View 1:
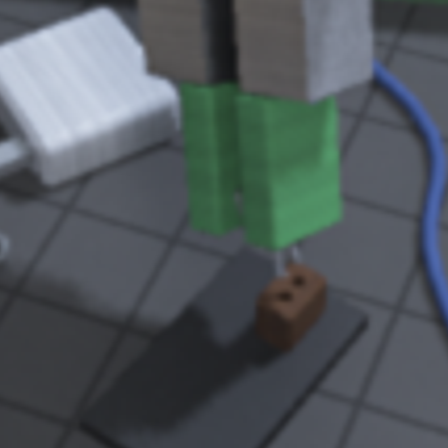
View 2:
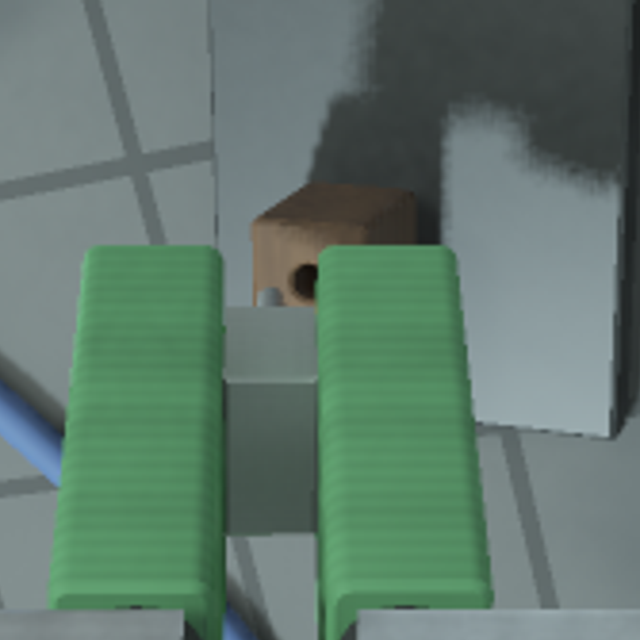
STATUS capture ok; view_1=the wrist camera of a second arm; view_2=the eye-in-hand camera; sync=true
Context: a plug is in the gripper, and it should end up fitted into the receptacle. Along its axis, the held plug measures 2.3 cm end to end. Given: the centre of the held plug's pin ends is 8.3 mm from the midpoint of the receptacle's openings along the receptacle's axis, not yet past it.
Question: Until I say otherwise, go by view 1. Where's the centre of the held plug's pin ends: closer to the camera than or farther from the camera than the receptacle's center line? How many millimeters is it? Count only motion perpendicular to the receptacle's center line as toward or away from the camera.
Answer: 1 mm closer

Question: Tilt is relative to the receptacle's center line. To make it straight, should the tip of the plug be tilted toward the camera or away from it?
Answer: The tip should be tilted 14° away from the camera.

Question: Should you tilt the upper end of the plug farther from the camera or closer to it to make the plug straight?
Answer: closer

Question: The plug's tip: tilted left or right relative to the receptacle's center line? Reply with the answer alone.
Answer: Right

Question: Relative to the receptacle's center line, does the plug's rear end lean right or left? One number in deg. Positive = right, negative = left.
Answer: -16

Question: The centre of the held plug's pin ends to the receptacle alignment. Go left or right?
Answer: Right

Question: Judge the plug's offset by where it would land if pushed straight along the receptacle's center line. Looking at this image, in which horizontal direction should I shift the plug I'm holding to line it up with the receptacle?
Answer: To the right.

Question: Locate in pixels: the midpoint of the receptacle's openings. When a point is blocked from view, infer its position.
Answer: [291, 288]

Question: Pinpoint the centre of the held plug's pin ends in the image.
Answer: [289, 267]

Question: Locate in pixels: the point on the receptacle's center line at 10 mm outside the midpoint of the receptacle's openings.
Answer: [292, 259]

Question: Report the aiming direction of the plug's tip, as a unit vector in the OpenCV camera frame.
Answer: [0.27, 0.81, 0.53]

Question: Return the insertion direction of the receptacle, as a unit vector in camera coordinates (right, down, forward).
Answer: [-0.01, 0.67, 0.74]

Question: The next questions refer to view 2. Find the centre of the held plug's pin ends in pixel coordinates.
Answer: [270, 331]

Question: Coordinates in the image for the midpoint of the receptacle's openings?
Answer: [309, 314]

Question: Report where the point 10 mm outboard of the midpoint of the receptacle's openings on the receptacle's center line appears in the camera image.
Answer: [261, 353]

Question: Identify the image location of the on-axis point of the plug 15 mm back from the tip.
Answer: [270, 409]

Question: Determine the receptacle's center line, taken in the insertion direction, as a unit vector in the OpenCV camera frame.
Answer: [0.35, -0.35, 0.87]

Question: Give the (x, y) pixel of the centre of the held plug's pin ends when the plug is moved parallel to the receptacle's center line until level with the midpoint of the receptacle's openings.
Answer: [309, 300]

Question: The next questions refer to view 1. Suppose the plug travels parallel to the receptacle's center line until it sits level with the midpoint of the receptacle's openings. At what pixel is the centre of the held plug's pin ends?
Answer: [288, 291]
